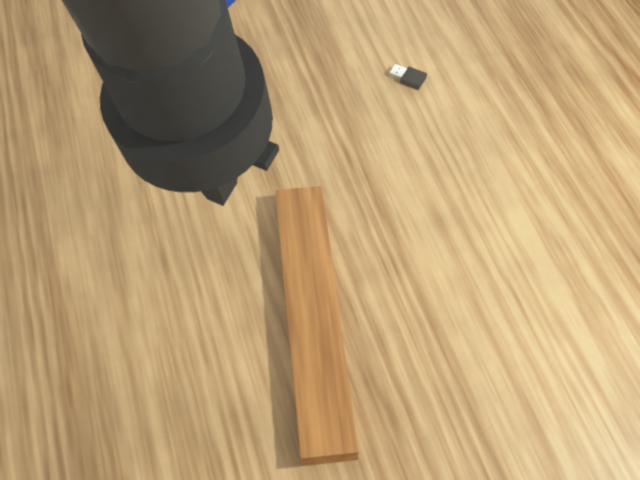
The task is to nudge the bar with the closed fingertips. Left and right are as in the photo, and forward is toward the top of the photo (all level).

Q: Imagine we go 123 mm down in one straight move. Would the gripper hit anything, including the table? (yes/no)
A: no
